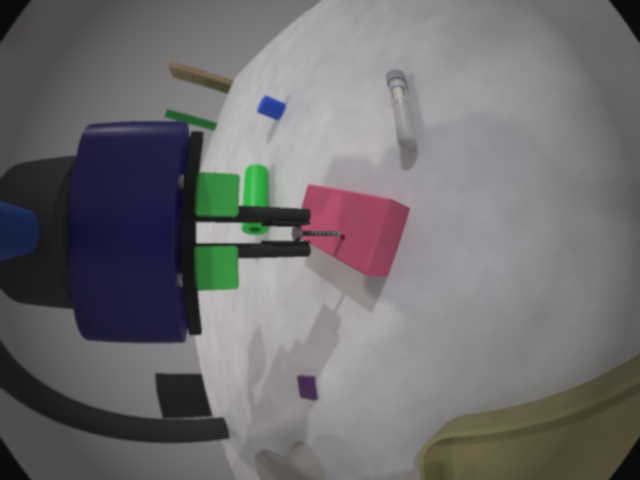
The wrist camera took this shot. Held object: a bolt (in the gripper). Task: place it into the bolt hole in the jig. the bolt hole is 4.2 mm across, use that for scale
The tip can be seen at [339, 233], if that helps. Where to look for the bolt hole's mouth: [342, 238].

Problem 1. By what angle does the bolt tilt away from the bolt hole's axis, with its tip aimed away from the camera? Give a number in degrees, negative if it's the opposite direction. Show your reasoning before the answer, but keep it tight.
Tip at [339, 233]
20 mm back along its center line: [304, 233]
If it were straight, that would be at [308, 227]
The difference has a component of 3.0 px away from the camera
At about 1.11 px/mm, that's 3.0 / 1.11 = 2.7 mm
Its back end leans asin(2.7 / 20) = 8° that way, so its tip points towards the camera
So: -8
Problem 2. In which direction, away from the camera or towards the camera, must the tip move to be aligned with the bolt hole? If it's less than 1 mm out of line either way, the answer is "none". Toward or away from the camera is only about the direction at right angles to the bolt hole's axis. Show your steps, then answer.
Tip at [339, 233], bolt hole at [342, 238]
Gap along the axis ≈ 3.0 mm
Pushed straight in, it lands at [343, 234]
Its miss has a component of 0.1 px towards the camera
Scale that way ≈ 1.23 px/mm
Offset = 0.1 / 1.23 = 0.1 mm
So: none
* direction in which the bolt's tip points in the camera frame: [0.89, 0.00, 0.47]
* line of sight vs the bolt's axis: 58°
